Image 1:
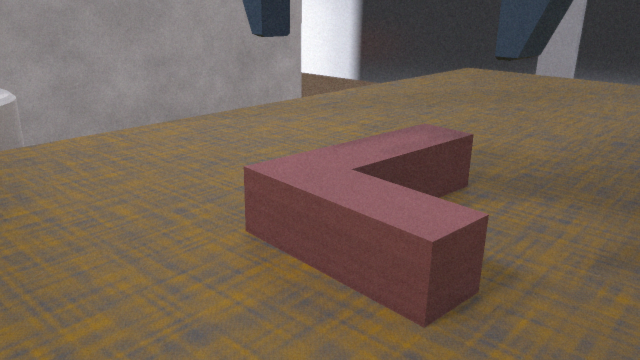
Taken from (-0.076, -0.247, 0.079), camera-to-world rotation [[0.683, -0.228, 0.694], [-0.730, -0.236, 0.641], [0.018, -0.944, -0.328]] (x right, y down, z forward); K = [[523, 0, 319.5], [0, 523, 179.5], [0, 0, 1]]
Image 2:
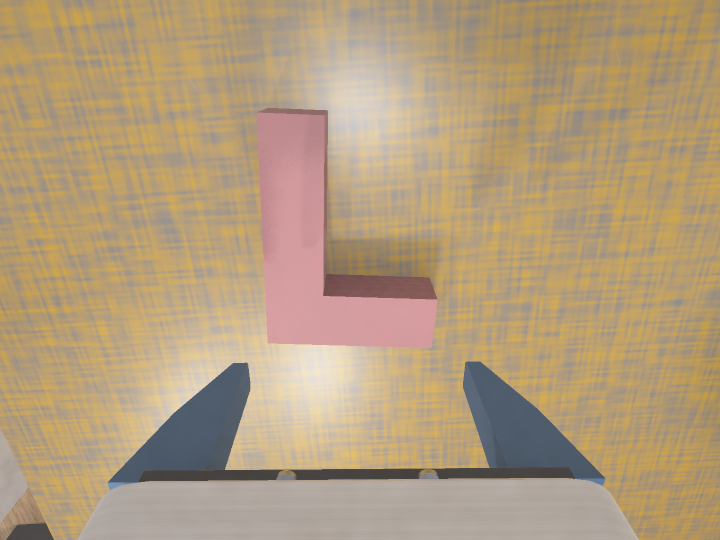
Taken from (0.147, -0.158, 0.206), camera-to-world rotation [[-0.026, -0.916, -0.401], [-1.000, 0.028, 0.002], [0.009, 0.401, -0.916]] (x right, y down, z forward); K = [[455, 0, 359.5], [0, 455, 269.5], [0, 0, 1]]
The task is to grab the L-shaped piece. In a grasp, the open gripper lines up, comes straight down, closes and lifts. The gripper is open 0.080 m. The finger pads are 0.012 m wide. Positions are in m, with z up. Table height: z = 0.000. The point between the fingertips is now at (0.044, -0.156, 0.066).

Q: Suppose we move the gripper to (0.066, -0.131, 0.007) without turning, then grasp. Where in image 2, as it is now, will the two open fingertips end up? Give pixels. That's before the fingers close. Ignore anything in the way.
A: (218, 259) and (387, 259)

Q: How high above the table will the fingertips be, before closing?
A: 0.007 m

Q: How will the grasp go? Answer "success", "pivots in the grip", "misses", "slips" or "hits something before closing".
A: success

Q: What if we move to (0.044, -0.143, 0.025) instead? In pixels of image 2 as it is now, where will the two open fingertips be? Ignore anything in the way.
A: (240, 320) and (416, 319)

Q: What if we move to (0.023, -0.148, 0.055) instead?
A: (242, 399) and (435, 398)

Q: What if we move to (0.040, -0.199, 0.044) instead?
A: (364, 346) and (554, 345)

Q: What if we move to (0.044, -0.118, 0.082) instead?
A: (129, 405) and (364, 404)
